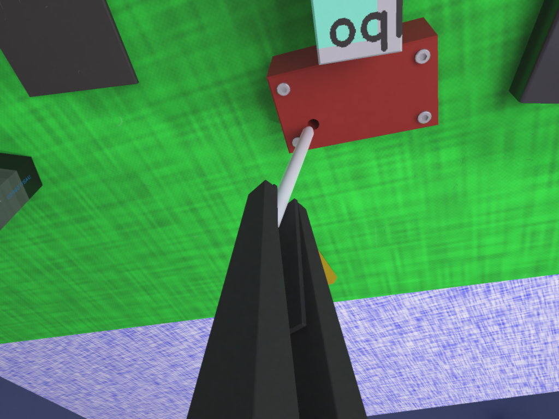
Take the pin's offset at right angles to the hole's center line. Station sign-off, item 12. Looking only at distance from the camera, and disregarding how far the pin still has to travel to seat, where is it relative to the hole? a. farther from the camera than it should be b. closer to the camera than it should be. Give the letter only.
a
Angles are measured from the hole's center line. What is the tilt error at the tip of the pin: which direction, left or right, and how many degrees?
Right, 8°
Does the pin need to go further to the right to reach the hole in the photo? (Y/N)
Y
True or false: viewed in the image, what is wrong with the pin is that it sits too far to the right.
False
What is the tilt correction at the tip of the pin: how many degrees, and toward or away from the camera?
4° toward the camera
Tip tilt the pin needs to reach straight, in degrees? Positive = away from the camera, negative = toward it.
-4°
